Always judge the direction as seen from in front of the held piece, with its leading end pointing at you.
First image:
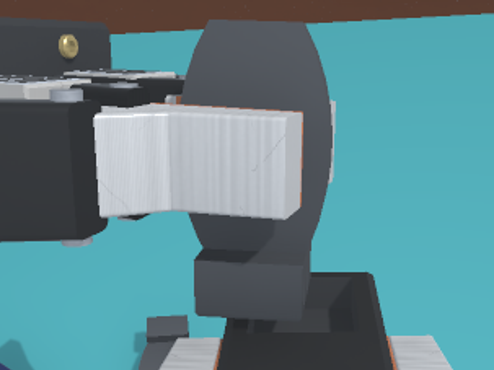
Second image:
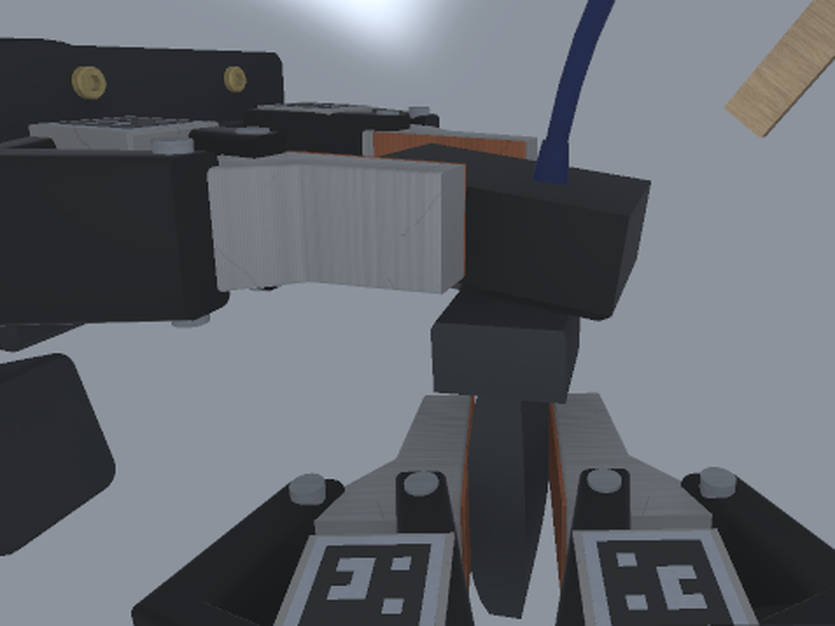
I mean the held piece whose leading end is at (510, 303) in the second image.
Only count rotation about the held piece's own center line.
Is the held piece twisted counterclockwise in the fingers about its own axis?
no
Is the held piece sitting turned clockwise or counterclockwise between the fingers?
clockwise
